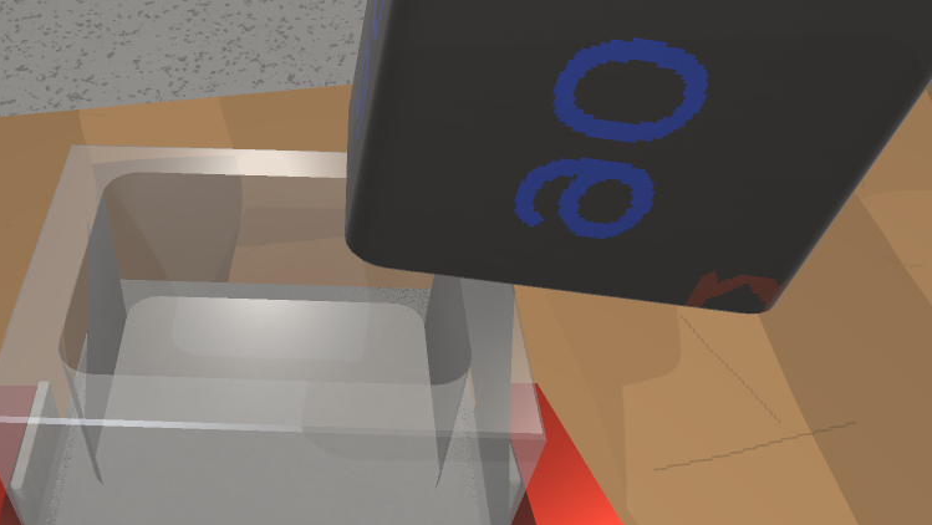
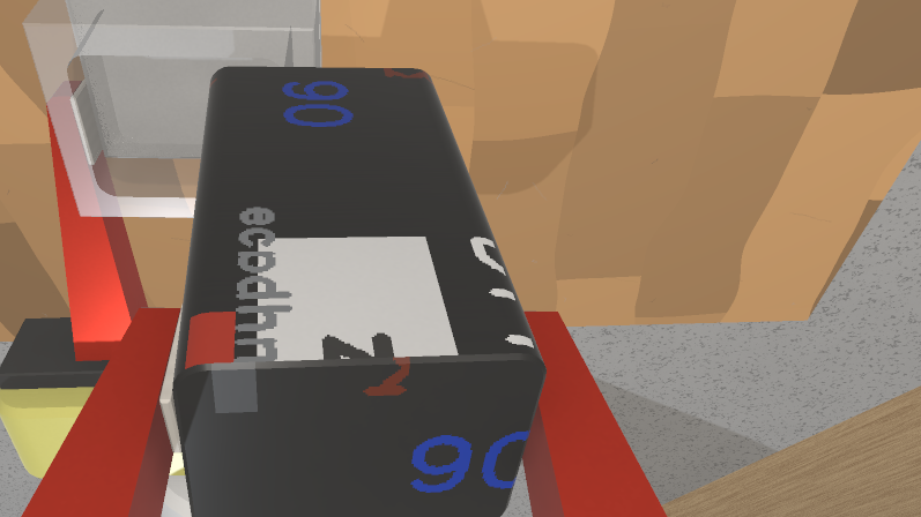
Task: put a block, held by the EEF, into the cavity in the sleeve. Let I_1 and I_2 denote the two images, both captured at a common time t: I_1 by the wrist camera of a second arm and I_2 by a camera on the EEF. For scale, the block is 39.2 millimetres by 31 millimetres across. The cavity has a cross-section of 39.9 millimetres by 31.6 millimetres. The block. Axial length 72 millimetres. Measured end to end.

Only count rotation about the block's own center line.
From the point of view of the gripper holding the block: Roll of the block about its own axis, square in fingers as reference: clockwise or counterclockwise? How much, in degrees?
Clockwise, 2°
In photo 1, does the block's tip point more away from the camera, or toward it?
Away
